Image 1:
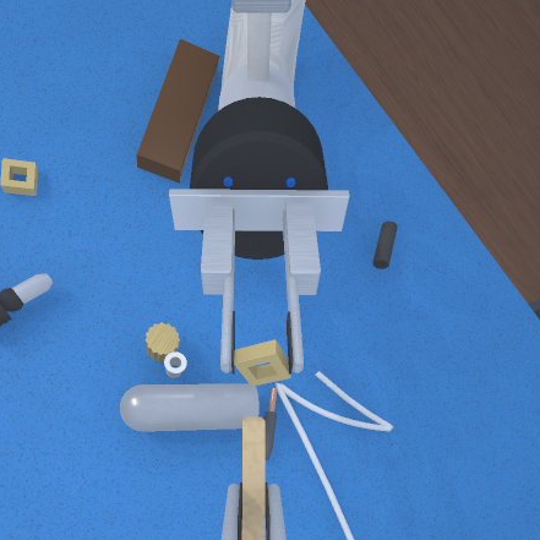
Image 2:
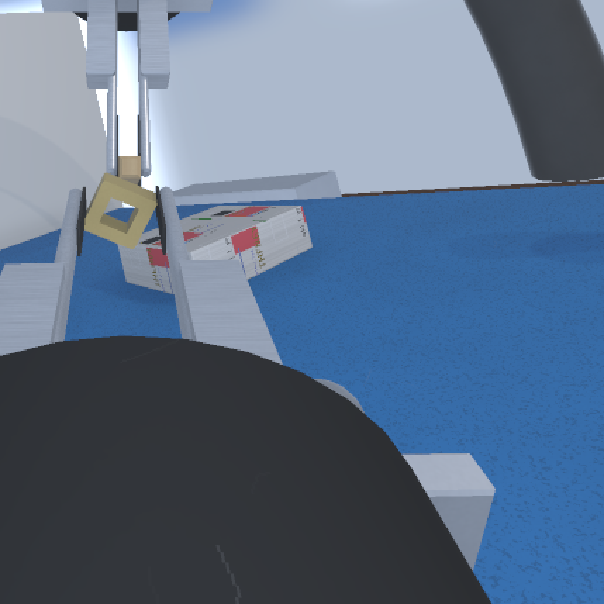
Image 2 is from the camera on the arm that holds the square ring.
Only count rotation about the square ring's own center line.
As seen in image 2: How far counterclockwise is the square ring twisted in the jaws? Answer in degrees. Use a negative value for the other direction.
-25

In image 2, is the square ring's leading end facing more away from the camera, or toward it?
Away

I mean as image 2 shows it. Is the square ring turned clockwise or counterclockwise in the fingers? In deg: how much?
Clockwise, 25°
